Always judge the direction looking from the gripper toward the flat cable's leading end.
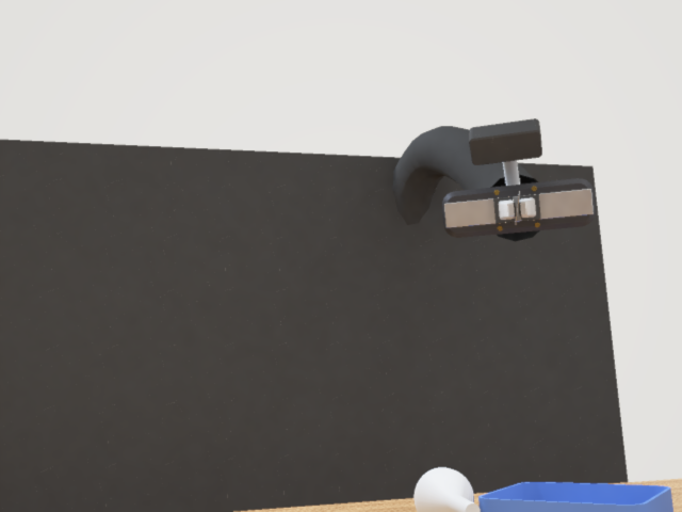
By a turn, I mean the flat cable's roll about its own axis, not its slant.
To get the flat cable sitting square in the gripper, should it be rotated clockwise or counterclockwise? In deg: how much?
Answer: Clockwise, 12°
